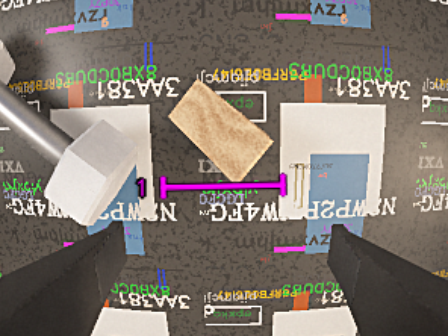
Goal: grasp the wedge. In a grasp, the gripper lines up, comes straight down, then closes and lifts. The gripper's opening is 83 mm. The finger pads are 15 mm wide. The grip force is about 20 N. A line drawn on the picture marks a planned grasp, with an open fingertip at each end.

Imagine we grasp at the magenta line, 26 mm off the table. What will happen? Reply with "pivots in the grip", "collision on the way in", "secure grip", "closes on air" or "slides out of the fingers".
slides out of the fingers
